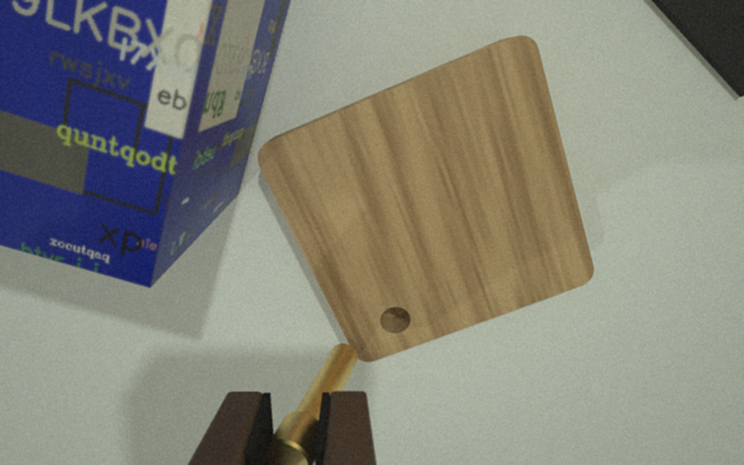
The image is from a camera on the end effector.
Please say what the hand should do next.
Swing the grasped peg's rear end 17° right, pivoting on its leading end. Move the grasped peg 1.37 cm right and 0.83 cm closer to the camera. Then slide it straight in.

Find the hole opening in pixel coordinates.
[395, 320]

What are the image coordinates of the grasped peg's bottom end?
[345, 354]

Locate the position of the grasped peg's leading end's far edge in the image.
[346, 365]

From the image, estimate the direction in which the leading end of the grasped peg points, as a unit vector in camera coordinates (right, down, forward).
[0.27, -0.34, 0.90]

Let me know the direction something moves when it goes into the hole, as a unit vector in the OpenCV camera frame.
[-0.03, -0.35, 0.94]

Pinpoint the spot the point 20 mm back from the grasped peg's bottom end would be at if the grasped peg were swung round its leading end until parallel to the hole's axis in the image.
[343, 408]

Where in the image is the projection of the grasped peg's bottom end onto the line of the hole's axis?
[396, 324]

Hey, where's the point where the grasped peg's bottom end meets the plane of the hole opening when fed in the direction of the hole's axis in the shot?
[345, 349]
